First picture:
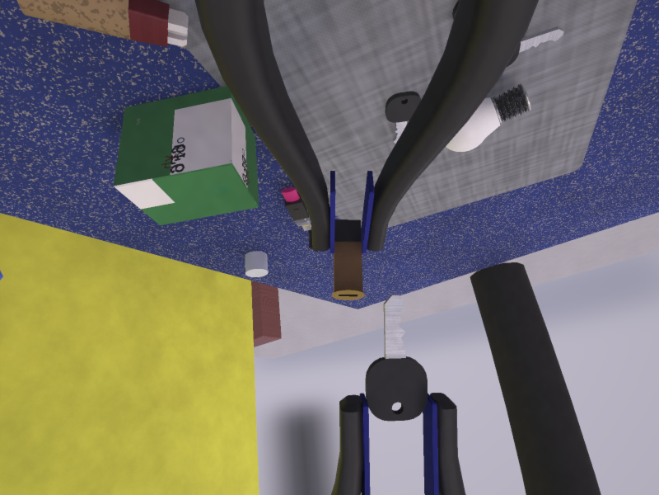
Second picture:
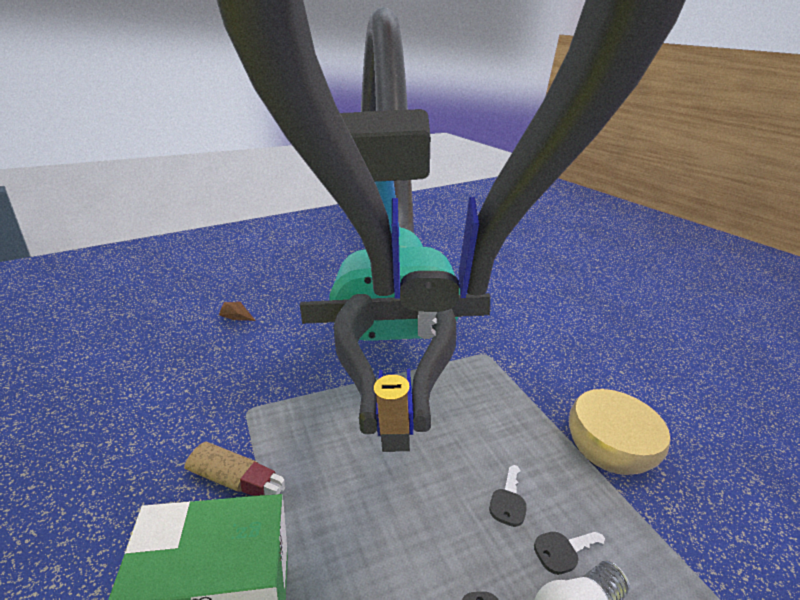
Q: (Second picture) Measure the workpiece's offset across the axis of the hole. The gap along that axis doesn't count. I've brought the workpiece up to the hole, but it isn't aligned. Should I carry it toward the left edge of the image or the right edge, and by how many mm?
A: The left edge, 14.6 mm

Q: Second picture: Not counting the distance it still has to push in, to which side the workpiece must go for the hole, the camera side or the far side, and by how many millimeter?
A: To the camera side, 21.4 mm.

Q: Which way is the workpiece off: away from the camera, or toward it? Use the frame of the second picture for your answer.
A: away

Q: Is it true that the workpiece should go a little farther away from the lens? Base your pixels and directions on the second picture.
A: No

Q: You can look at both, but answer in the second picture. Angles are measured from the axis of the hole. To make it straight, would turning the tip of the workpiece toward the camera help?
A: Yes

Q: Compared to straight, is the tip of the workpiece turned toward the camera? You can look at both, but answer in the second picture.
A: No
